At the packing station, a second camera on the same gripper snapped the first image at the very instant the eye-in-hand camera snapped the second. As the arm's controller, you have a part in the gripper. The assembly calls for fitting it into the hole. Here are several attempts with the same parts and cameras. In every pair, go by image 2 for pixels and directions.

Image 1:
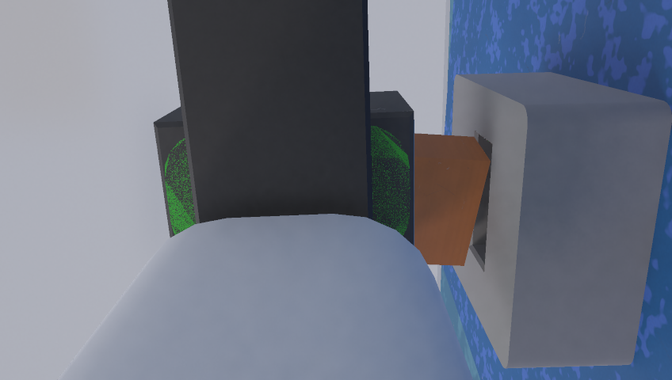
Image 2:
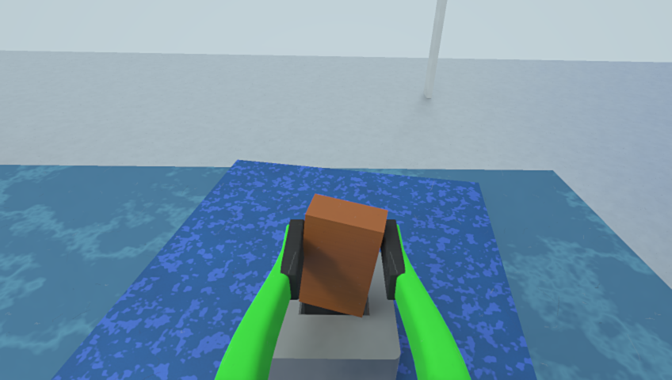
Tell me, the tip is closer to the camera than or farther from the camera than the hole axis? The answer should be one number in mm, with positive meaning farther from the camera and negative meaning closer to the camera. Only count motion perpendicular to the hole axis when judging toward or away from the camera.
-0.3
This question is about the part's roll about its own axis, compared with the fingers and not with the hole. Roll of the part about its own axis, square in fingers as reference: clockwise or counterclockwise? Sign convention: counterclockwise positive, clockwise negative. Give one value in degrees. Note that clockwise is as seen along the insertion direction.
-12.2
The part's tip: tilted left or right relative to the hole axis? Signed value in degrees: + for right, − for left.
-5.6

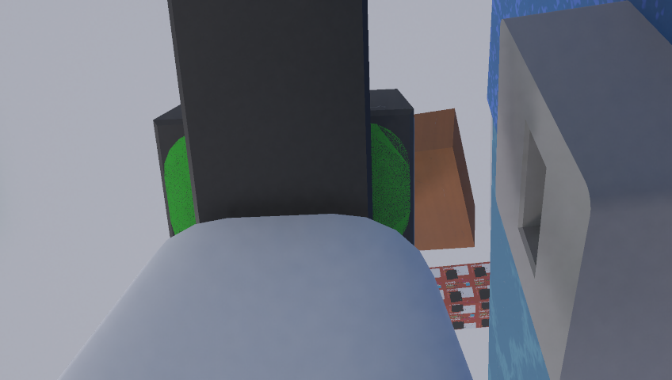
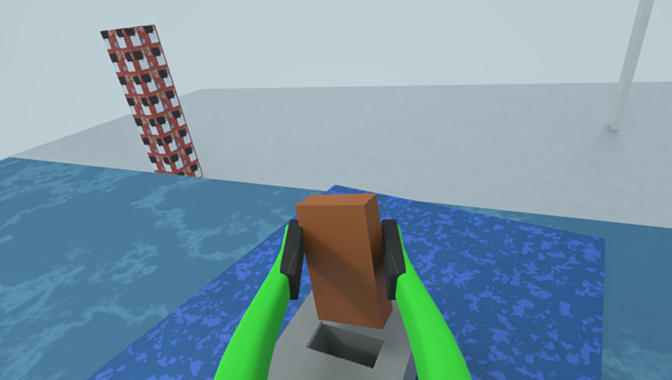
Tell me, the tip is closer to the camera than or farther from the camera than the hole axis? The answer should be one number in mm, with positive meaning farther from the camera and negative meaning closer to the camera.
+3.7
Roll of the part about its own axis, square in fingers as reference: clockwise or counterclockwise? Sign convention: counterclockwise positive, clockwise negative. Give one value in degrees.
-25.3
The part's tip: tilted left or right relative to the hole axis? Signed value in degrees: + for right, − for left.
+2.2

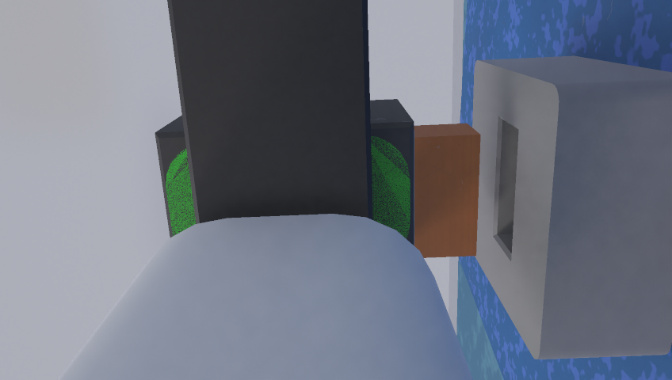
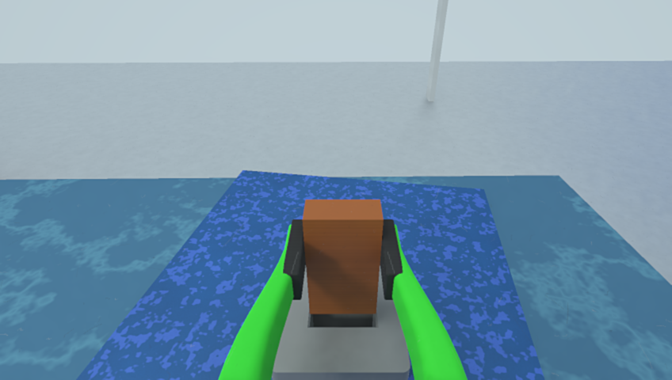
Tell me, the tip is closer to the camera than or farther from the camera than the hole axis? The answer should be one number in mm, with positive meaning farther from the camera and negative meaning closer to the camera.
0.0
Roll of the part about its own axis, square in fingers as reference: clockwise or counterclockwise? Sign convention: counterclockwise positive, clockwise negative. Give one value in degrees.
0.0
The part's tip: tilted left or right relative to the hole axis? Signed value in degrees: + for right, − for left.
0.0

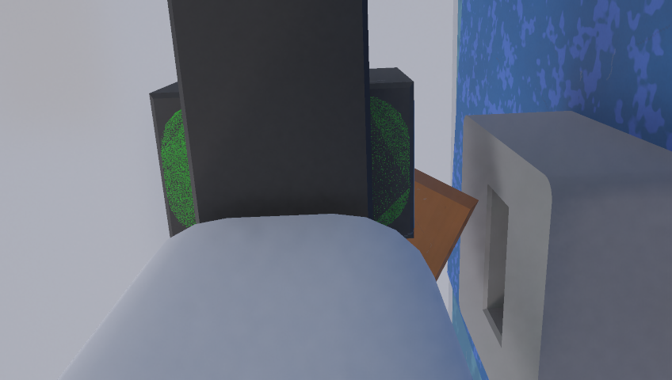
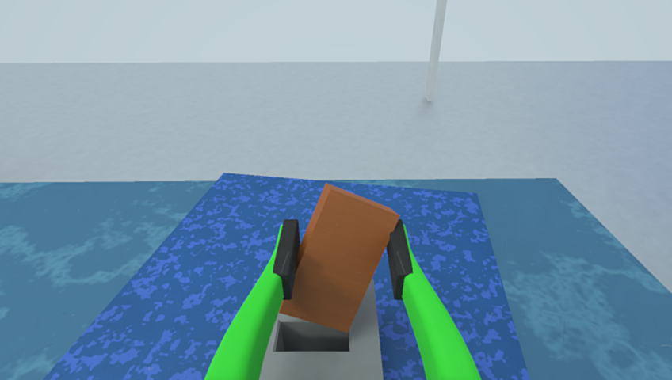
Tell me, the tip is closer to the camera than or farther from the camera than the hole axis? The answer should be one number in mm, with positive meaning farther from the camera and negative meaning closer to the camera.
+2.7
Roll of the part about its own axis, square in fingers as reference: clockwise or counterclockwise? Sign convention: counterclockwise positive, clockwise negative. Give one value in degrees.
+11.1
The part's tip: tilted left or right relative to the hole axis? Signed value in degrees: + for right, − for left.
-25.8
